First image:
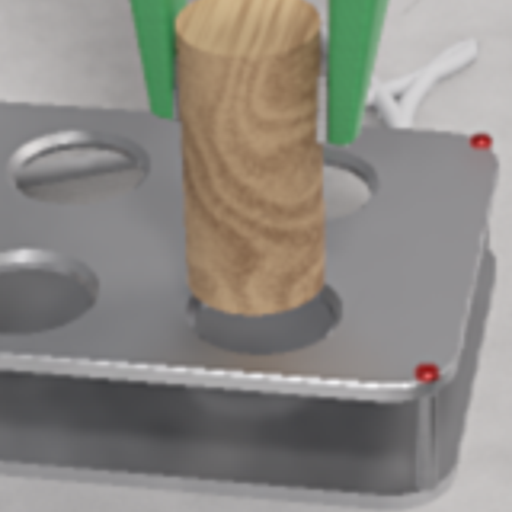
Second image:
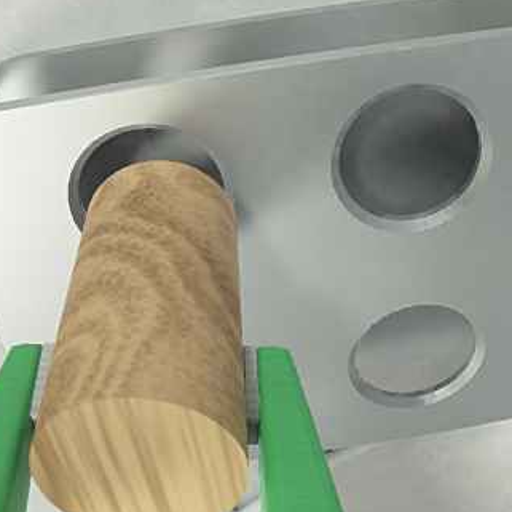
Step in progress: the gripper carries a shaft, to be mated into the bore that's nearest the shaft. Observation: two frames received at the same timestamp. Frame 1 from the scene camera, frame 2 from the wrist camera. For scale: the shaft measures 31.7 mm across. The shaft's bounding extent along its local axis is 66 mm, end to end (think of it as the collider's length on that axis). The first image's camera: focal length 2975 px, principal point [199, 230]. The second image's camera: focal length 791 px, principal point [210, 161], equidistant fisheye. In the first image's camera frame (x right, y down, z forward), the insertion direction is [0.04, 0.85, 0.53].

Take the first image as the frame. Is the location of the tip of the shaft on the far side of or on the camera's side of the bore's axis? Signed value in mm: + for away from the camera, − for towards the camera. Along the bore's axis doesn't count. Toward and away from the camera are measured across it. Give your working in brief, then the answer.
The first image: tip at [256, 276], bore at [264, 310]
The second image: tip at [161, 227], bore at [150, 199]
Let g be the gap along the axis, d the offset away from the first image's camera, and s the offset to the right in the first image
s ≈ -1.7 mm
In the first image it looks 7.8 mm out along the axis: 0.84 g + 0.55 d = 7.8
In the second image it looks 3.0 mm across the axis (right is positive): 0.48 d - 0.88 s = 3.0
Solving: g = 7.2 mm, d = 3.1 mm
Final answer: 3.1

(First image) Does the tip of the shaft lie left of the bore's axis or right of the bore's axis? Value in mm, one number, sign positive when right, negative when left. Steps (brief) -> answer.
Tip at [256, 276], bore at [264, 310]
Gap along the axis ≈ 7.2 mm
Pushed straight in, it lands at [256, 302]
Its miss has a component of 7.2 px left
Scale that way ≈ 4.34 px/mm
Offset = 7.2 / 4.34 = 1.7 mm
Final answer: -1.7
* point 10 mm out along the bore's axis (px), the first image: [263, 273]
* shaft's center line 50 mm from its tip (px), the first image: [250, 86]
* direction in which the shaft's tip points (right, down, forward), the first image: [0.04, 0.85, 0.53]
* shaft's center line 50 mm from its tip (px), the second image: [145, 397]
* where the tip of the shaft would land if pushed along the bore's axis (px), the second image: [163, 209]

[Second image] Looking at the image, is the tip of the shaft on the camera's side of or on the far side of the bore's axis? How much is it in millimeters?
far side, 2.1 mm
